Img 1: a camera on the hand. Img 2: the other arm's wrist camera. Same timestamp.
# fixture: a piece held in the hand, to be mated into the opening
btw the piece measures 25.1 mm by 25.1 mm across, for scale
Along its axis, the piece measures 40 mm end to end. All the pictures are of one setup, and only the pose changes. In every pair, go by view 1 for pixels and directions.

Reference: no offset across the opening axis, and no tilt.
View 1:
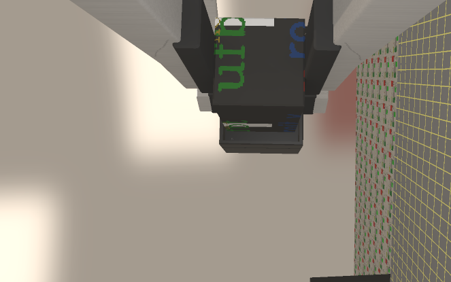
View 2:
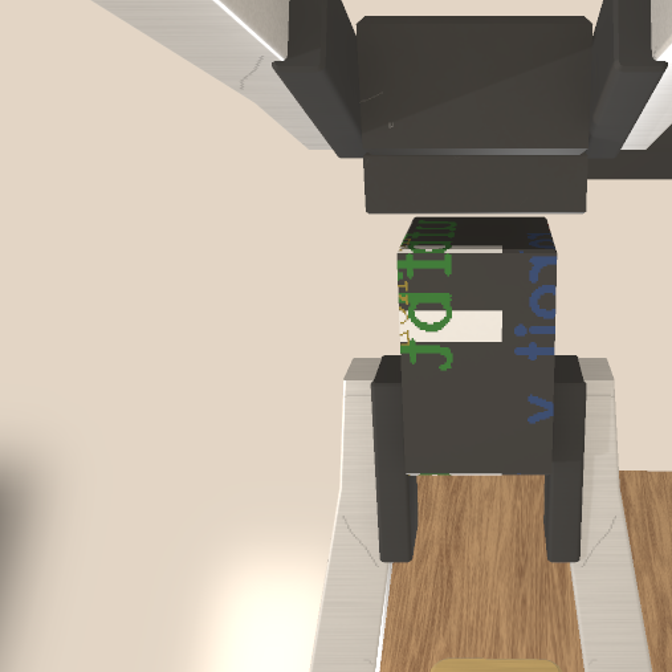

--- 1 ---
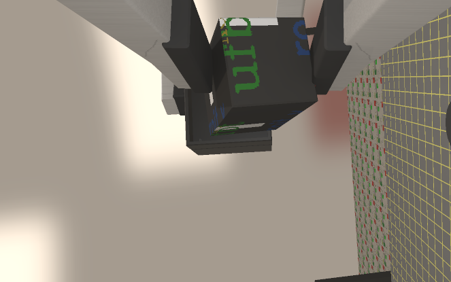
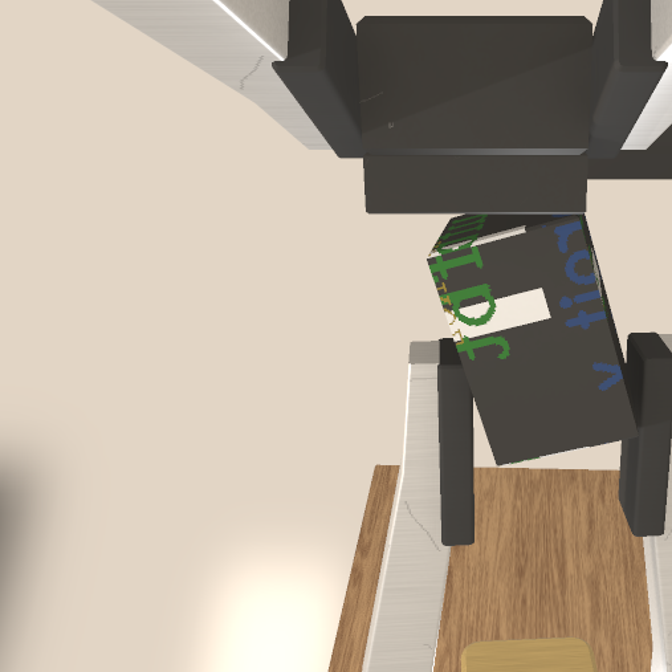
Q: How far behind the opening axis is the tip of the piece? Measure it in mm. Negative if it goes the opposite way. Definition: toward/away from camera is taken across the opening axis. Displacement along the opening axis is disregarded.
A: -2.3
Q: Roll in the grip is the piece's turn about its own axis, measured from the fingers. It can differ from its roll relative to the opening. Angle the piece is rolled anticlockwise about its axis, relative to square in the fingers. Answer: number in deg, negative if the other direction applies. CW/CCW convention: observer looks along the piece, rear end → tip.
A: 10
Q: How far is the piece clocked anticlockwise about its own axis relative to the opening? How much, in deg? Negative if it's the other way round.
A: 5
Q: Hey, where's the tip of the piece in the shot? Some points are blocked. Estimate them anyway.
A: (238, 100)
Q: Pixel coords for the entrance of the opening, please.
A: (226, 101)
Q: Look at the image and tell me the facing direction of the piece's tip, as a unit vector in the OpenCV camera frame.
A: [-0.29, 0.13, 0.95]

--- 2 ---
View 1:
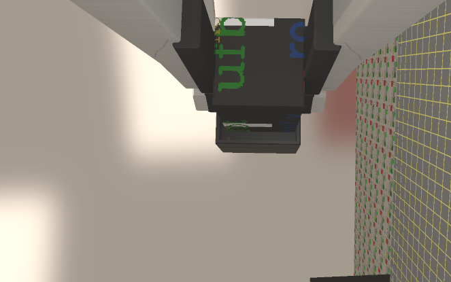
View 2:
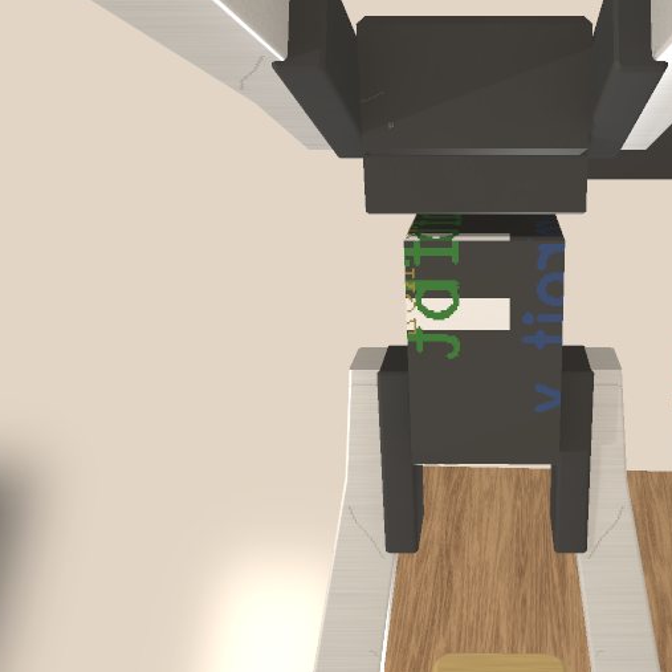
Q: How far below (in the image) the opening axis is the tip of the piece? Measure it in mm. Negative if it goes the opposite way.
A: -0.1
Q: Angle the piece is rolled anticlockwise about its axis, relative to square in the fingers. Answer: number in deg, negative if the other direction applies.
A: 0
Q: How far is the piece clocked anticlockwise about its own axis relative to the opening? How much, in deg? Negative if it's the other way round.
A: 0
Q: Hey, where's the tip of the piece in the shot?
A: (261, 99)
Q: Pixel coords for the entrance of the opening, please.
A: (258, 102)
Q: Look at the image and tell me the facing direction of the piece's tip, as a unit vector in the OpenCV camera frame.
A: [0.00, 0.11, 0.99]

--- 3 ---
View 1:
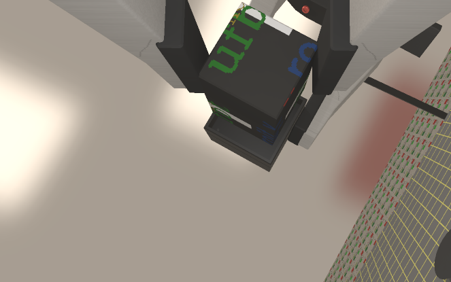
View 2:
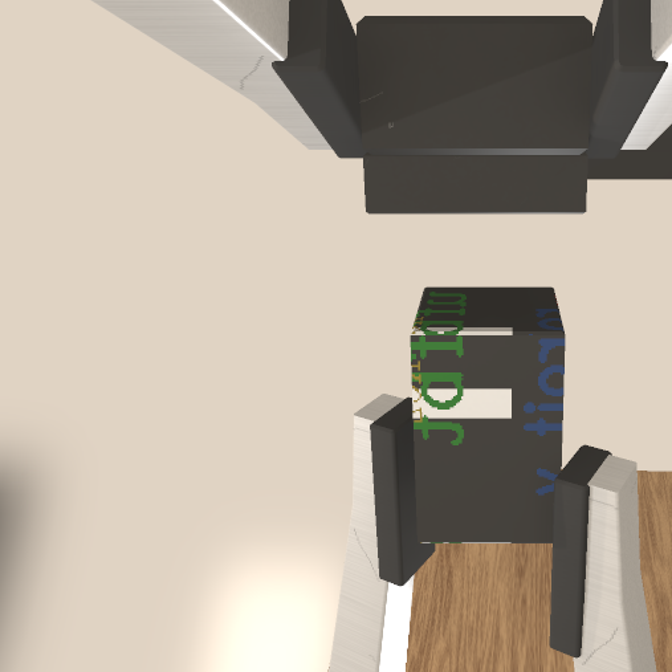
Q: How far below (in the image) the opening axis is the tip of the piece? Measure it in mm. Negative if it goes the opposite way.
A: 0.8
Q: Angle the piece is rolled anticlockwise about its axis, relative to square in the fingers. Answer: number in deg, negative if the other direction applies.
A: -28
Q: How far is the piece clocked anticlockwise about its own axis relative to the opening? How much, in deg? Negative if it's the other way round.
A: 0
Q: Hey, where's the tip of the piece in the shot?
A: (259, 101)
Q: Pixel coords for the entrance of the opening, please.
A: (255, 113)
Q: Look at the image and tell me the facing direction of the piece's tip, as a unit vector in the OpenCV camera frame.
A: [-0.02, 0.14, 0.99]
